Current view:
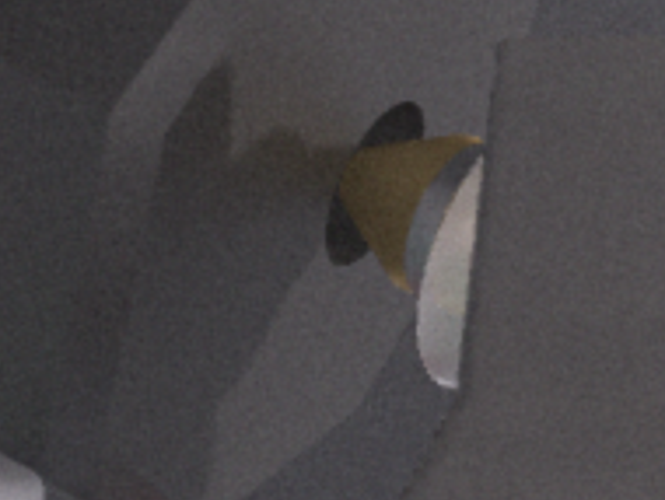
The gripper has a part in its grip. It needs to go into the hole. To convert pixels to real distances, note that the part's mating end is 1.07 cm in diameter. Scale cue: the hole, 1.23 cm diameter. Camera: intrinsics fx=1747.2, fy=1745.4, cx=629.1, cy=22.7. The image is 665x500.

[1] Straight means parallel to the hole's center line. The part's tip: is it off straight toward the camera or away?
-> Away, by 9°.
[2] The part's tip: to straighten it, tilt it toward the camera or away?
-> Toward, by 9°.
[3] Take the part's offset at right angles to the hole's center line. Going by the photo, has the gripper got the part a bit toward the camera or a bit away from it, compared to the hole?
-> A bit toward the camera, 4.1 mm.
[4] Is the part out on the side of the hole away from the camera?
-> No
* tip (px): x=361, y=176
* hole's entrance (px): x=376, y=183
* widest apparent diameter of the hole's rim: 180 px
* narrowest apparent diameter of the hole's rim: 68 px
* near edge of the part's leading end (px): x=344, y=169
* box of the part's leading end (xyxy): [339, 145, 382, 207]
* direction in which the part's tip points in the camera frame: [-0.84, -0.32, 0.44]
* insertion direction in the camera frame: [-0.89, -0.36, 0.29]
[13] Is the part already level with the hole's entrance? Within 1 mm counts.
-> yes
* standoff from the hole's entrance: 0.5 mm
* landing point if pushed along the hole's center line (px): x=355, y=174
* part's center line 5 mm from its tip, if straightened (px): x=425, y=206
